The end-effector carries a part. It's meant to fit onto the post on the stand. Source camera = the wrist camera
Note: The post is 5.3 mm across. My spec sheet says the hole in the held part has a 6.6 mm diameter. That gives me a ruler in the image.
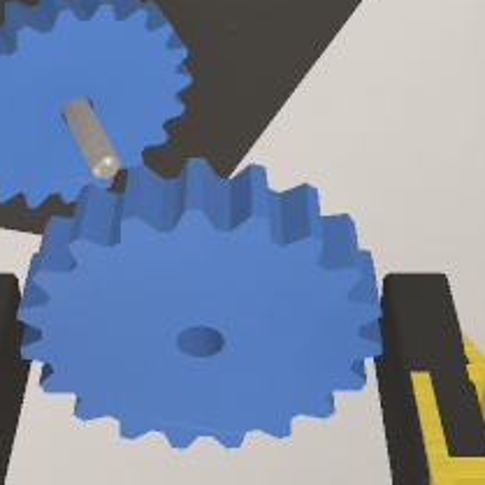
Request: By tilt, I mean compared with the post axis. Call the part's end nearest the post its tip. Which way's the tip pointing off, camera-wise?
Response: Away from the camera.

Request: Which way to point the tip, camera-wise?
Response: Toward the camera.

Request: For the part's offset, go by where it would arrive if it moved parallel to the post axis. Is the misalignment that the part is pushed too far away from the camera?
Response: No

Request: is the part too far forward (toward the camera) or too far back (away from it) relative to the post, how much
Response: too far forward, 10.3 mm

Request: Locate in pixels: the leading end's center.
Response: [202, 286]

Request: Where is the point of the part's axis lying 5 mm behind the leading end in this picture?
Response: [201, 316]

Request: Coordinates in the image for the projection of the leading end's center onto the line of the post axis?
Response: [193, 337]

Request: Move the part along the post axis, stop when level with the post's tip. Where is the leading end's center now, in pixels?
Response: [113, 123]

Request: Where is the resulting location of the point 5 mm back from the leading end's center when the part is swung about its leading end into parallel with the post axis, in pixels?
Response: [218, 314]

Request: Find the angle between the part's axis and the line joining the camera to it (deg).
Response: 51.2°

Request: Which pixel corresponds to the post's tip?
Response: [108, 171]

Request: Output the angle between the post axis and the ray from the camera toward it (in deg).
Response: 48.8°

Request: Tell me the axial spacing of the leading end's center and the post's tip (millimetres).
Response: 36.9 mm

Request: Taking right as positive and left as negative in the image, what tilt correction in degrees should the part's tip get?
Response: -25.3°

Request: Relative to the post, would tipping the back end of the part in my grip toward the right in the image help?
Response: Yes
